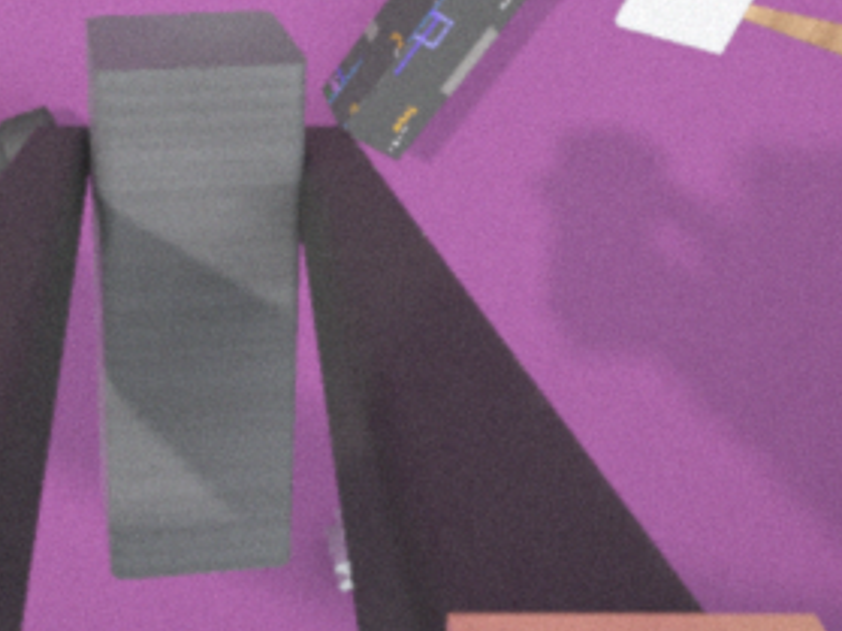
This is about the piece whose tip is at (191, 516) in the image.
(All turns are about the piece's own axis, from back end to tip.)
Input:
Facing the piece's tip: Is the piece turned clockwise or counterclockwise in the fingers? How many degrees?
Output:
Clockwise, 7°
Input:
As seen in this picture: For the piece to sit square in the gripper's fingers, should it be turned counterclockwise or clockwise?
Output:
Clockwise
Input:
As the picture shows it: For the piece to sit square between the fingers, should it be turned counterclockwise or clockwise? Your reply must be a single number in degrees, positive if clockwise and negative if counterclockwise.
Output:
+7
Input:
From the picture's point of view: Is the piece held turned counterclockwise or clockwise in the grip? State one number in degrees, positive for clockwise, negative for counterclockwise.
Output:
-7
